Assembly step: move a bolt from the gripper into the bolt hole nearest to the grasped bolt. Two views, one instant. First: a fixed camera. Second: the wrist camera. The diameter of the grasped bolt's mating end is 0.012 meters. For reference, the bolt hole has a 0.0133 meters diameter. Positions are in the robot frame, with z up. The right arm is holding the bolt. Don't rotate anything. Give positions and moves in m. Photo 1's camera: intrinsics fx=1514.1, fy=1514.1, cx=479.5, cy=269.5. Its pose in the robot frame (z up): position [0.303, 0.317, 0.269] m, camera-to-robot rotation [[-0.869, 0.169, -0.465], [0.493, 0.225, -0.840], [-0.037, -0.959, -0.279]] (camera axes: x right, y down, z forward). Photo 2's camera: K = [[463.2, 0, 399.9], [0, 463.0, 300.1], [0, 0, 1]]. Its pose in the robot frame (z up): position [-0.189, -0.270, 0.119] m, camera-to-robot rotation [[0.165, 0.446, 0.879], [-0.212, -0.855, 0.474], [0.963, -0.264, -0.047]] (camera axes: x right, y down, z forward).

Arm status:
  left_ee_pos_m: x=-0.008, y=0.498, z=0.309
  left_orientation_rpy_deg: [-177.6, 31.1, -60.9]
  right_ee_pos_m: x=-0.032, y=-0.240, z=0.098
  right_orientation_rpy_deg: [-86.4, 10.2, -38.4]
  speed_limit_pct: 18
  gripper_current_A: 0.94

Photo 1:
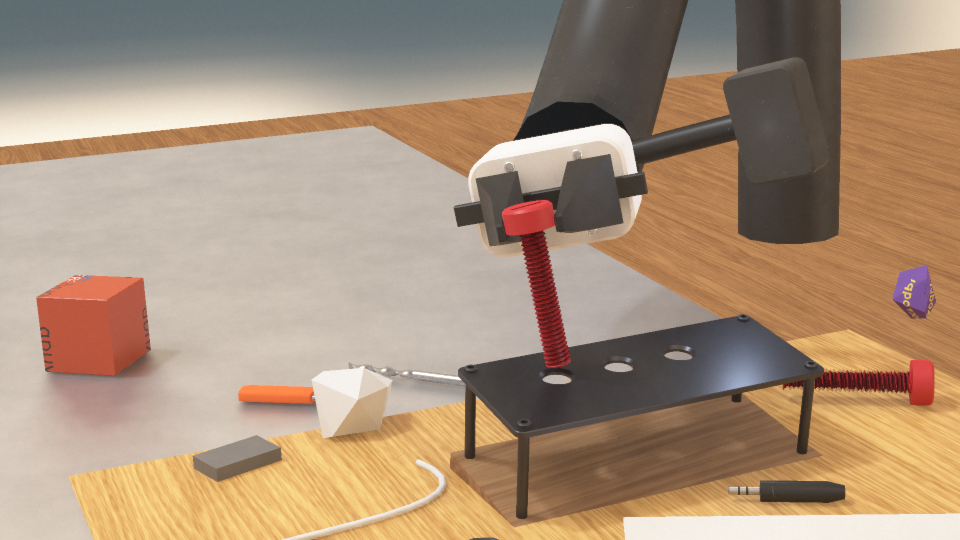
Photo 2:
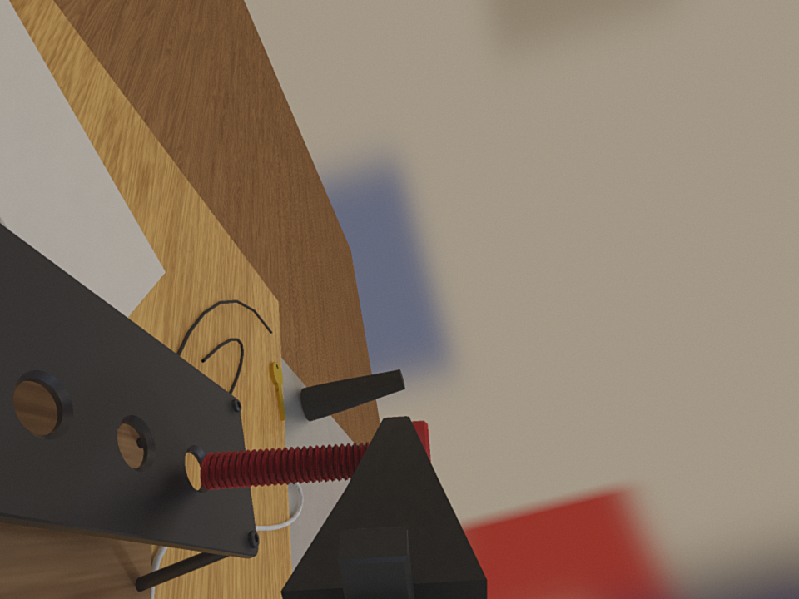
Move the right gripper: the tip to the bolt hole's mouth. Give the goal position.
x=-0.030, y=-0.238, z=0.094
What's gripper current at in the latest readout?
0.94 A
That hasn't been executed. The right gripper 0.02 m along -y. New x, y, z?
x=-0.032, y=-0.260, z=0.098
